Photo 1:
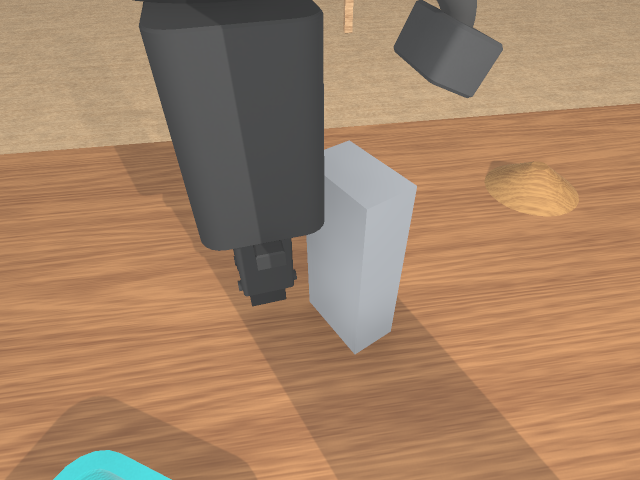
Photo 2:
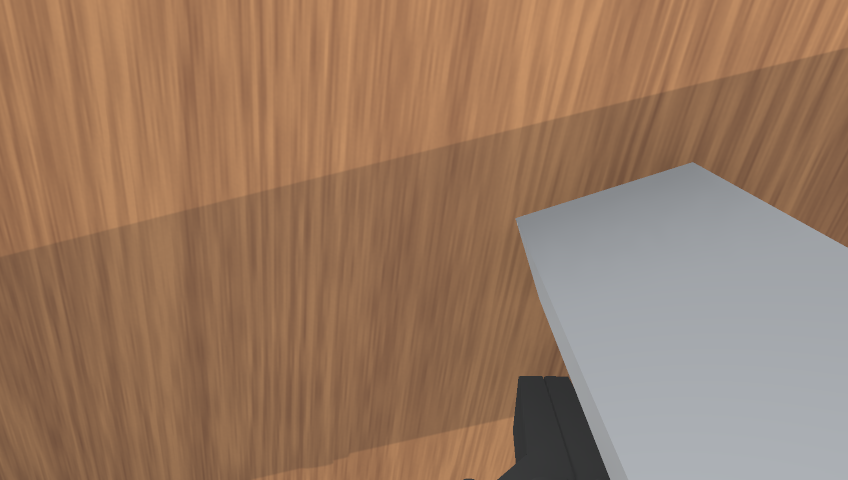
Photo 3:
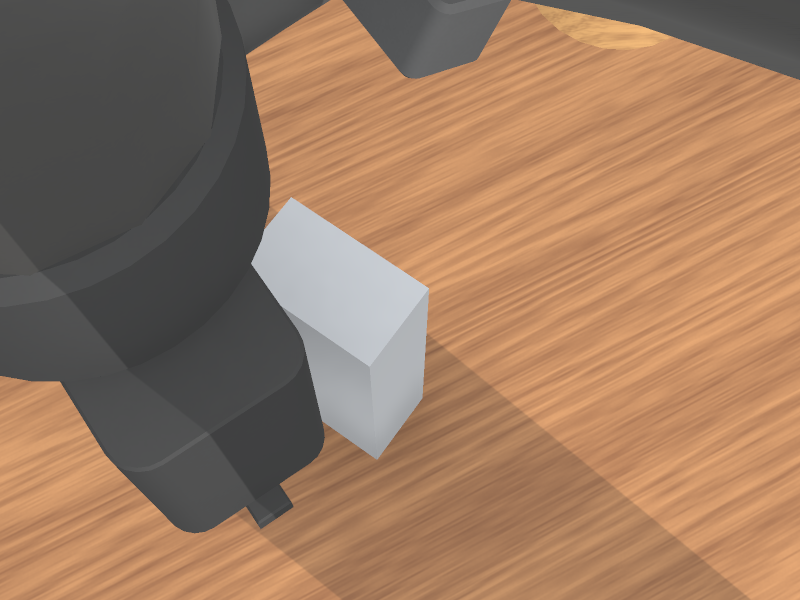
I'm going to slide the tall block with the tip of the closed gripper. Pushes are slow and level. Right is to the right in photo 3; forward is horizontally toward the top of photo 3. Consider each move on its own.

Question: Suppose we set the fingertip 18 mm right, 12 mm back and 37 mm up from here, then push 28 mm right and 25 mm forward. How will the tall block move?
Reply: It starts to tip over.

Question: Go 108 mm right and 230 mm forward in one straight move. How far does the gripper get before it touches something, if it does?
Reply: About 12 mm

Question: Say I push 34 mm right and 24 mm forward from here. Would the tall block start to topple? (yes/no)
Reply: no
